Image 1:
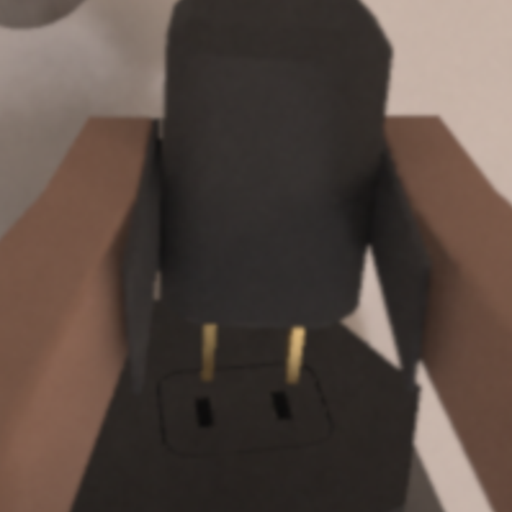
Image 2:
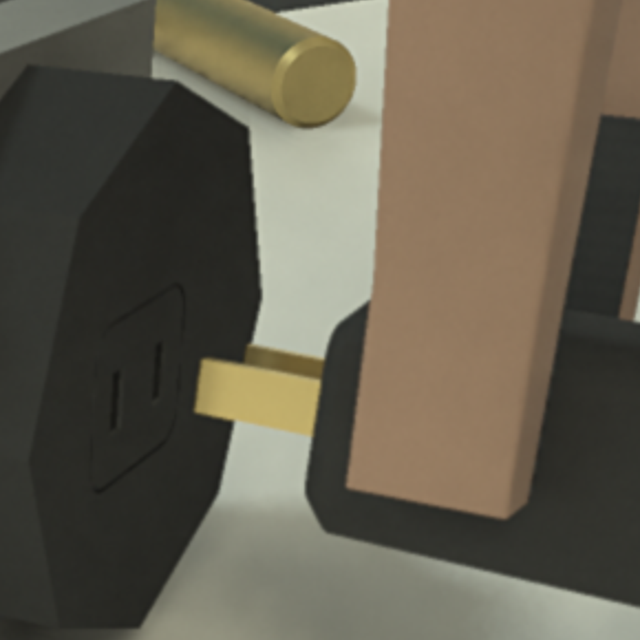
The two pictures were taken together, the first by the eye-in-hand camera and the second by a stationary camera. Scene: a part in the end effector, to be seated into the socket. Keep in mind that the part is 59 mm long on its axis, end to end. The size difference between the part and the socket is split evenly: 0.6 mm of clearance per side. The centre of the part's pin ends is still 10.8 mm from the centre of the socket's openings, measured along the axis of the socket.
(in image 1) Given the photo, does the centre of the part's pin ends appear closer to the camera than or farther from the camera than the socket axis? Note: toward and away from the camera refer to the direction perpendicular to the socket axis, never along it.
closer
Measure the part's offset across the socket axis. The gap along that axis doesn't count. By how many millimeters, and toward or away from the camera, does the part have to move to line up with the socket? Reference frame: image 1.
3.3 mm away from the camera.
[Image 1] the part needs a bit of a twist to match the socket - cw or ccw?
ccw
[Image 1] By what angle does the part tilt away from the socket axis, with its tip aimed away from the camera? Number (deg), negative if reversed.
-1
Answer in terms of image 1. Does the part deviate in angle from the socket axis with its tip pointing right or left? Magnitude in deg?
left, 3°
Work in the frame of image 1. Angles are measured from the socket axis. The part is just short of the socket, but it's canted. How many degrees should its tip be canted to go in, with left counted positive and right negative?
-3°
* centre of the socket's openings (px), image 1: (242, 407)
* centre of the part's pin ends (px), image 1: (249, 370)
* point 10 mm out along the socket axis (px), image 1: (243, 361)
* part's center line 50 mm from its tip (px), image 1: (274, 67)
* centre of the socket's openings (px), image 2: (138, 386)
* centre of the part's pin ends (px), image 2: (221, 376)
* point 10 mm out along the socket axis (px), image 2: (214, 400)
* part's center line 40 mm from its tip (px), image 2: (551, 443)
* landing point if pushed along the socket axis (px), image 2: (138, 361)
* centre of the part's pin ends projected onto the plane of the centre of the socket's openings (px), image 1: (248, 420)
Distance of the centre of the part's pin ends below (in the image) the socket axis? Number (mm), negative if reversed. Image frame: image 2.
-3.0
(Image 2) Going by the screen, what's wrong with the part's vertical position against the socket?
It's high
